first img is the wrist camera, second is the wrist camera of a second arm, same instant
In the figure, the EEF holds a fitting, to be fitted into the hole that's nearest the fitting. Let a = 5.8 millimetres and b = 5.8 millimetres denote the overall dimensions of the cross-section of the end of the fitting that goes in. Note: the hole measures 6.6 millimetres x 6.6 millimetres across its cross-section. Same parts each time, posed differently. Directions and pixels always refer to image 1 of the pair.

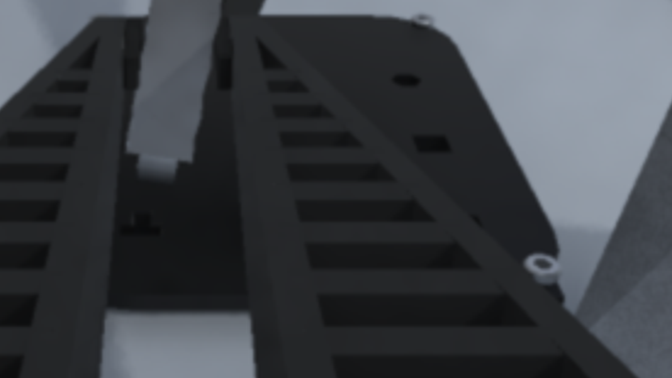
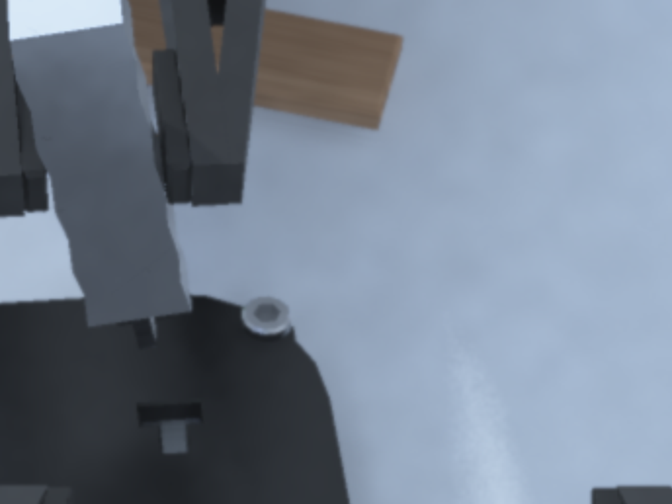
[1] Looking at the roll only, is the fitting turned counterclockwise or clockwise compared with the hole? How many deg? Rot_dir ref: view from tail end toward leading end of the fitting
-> 1.4 deg clockwise
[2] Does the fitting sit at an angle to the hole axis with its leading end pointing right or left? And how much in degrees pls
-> 9.1 deg left
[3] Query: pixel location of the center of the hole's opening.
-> (141, 222)
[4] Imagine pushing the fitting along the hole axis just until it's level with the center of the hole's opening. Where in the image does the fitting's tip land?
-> (155, 235)
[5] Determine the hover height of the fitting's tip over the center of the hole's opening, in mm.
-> 11.6

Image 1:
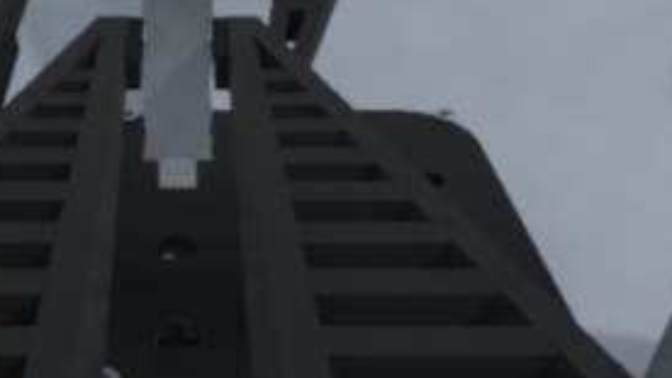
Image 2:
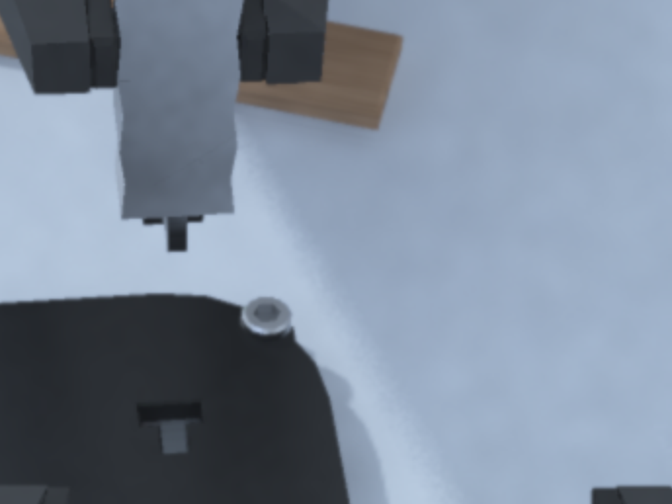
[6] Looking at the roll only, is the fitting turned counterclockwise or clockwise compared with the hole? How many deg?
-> 0.0 deg
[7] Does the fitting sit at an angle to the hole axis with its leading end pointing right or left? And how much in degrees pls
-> 0.0 deg
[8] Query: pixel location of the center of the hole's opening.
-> (177, 333)
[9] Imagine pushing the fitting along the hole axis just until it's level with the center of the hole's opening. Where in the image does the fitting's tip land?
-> (177, 333)
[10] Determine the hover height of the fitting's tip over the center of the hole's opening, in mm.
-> 29.2
